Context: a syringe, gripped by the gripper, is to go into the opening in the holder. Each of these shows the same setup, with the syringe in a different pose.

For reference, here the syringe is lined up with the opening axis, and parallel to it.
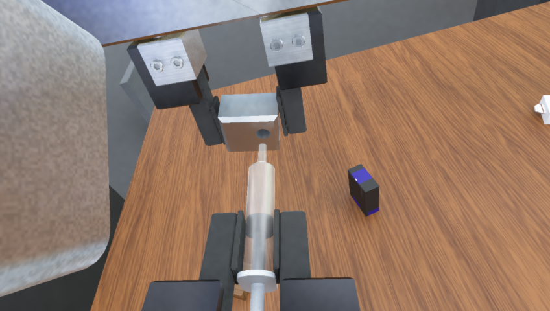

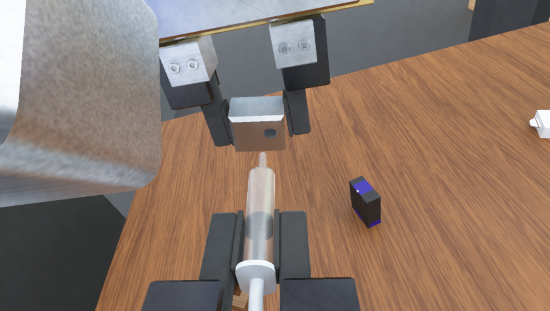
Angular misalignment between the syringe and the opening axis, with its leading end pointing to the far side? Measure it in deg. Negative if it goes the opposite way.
5.3
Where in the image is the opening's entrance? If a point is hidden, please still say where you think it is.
[270, 133]

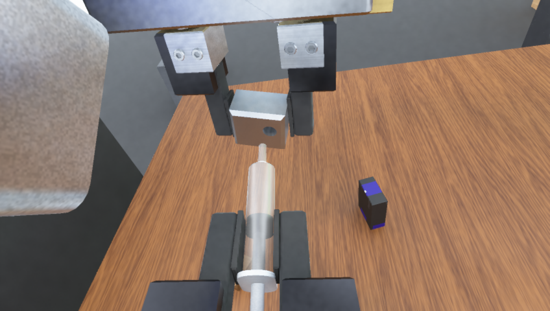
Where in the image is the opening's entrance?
[269, 131]

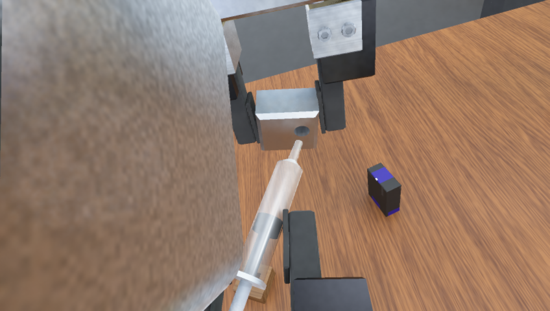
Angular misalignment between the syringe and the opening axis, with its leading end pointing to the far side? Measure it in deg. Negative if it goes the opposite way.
-6.8
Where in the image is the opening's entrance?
[301, 131]

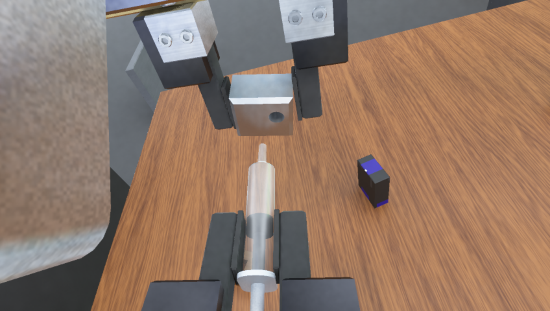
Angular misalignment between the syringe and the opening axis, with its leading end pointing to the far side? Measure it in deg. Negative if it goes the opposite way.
1.8
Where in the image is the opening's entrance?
[276, 117]

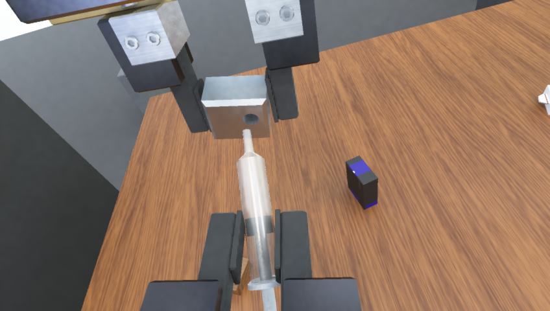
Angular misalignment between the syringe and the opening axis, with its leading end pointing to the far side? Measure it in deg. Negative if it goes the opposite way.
-18.9
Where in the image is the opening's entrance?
[251, 119]

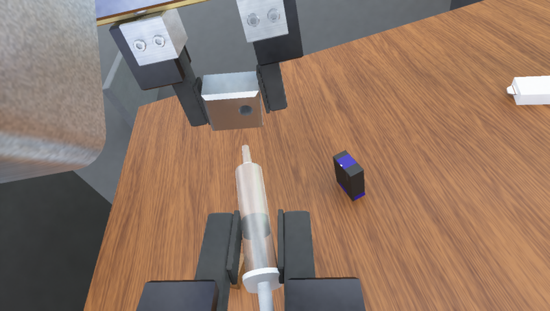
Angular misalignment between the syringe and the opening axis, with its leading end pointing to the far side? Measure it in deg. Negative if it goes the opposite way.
0.8
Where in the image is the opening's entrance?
[245, 110]

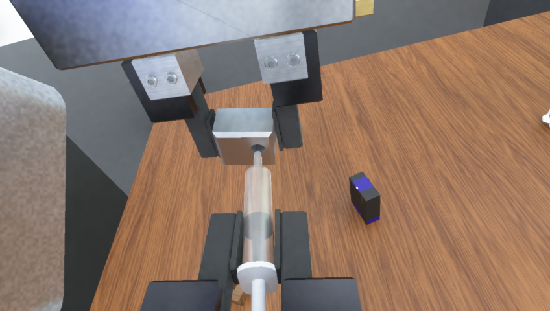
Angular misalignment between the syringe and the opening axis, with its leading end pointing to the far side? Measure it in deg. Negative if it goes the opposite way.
8.5
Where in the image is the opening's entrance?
[257, 149]
